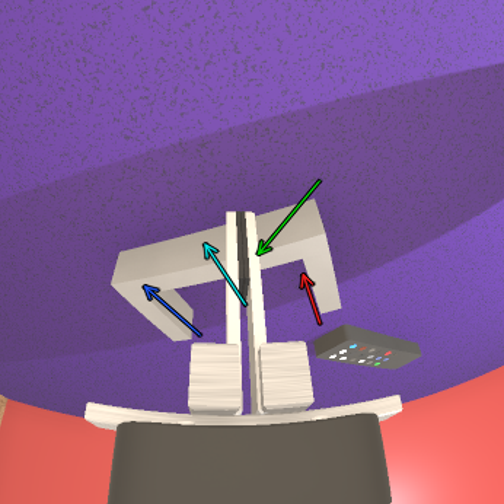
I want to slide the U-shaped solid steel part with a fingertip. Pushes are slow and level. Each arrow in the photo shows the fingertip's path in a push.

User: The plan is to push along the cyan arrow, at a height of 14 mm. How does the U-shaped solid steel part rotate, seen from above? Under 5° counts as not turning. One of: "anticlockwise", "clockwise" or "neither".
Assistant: neither

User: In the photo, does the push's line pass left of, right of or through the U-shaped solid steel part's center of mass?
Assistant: Through it
